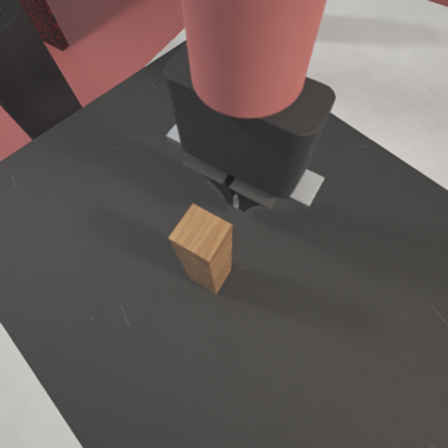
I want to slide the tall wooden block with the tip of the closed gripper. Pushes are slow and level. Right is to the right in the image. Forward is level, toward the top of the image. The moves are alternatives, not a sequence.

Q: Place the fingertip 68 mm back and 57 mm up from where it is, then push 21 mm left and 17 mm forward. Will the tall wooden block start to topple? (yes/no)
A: yes

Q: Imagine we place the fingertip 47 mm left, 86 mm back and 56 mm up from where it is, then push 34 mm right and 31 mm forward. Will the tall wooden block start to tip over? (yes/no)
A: yes

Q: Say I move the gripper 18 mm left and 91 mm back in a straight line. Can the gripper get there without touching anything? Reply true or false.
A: false

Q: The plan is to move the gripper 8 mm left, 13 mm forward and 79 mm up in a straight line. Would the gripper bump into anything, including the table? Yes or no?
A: No

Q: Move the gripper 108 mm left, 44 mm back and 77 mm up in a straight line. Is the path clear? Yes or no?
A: No

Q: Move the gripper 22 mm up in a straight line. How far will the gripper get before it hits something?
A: All the way
